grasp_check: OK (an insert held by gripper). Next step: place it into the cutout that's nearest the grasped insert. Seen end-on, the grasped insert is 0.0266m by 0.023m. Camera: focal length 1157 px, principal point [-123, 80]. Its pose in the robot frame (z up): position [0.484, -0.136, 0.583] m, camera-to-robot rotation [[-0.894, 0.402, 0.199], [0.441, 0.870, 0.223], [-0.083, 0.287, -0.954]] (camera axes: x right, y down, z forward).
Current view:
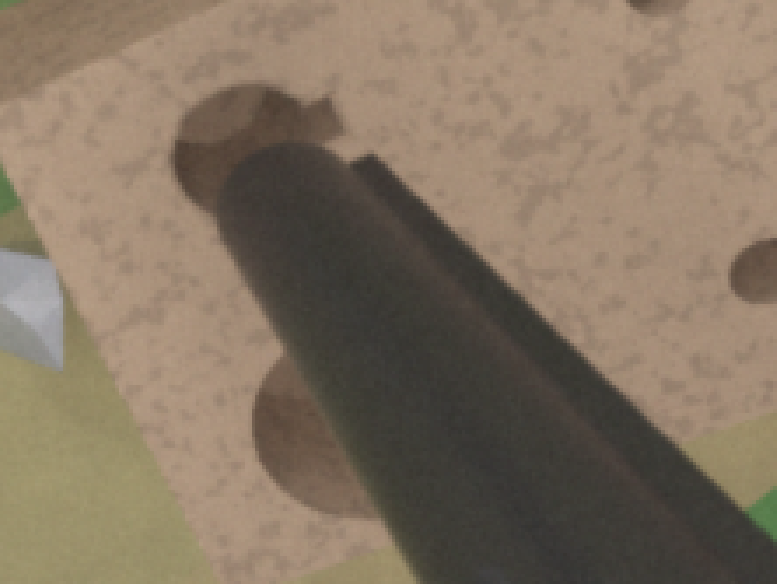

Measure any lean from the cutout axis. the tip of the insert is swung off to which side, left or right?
left
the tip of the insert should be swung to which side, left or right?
right
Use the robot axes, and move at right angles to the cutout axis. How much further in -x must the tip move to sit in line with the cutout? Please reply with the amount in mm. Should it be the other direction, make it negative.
-2
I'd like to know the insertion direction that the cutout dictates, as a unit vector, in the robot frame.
[0.00, 0.00, -1.00]
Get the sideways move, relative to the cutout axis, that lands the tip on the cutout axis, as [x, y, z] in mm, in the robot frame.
[1.6, -5.1, 0.0]
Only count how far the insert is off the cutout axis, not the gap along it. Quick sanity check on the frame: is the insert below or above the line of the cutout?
Below
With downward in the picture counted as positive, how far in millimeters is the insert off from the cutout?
+4 mm
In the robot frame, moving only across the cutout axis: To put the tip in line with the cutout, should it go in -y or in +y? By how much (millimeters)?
5 mm -y
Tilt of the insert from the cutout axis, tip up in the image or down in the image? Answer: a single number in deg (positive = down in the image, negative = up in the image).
-0.7
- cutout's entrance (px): [248, 156]
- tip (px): [286, 206]
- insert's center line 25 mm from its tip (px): [340, 279]
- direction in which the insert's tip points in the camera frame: [0.04, -0.30, 0.95]
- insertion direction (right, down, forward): [0.08, -0.29, 0.95]
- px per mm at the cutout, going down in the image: 5.6
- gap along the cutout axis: 12 mm
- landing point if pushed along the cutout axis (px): [268, 179]
